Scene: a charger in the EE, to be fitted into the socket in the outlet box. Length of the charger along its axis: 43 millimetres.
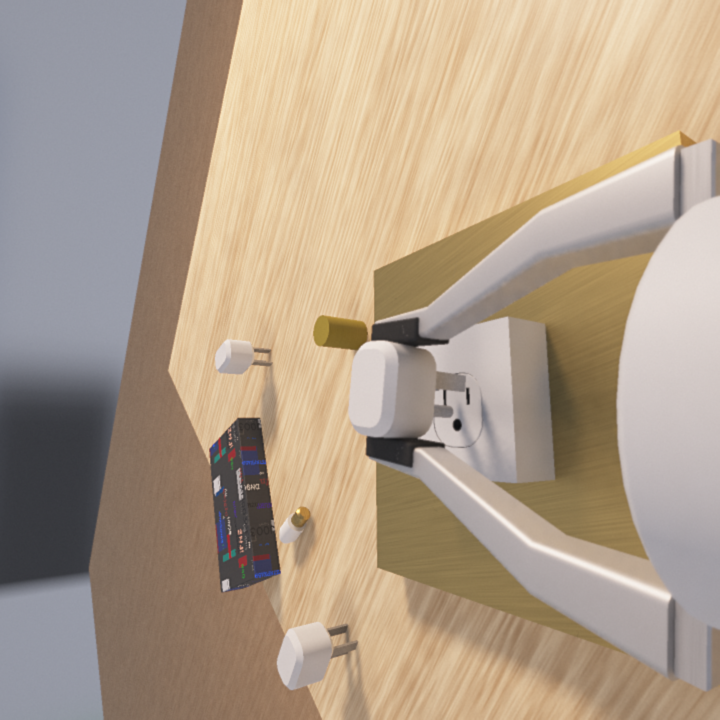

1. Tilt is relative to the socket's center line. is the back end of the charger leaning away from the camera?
no
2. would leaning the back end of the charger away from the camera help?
yes
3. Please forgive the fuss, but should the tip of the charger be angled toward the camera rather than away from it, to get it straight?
Yes
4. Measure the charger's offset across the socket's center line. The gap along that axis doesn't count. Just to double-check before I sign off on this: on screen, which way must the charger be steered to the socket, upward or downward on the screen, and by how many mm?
Downward, 5.1 mm
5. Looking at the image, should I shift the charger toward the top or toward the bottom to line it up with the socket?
Shift it toward the bottom of the image.
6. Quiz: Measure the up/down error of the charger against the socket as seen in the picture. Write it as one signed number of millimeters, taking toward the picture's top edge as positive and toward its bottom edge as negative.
+5.1 mm
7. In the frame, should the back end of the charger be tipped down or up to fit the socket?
down
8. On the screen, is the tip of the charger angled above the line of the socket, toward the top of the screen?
No
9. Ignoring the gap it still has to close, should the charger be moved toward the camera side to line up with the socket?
No
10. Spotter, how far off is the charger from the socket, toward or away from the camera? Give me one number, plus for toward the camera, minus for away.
+2.9 mm
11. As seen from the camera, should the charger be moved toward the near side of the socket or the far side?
far
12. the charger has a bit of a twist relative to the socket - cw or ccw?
cw
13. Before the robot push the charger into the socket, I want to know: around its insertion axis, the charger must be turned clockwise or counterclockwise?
Counterclockwise
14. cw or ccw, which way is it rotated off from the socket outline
cw
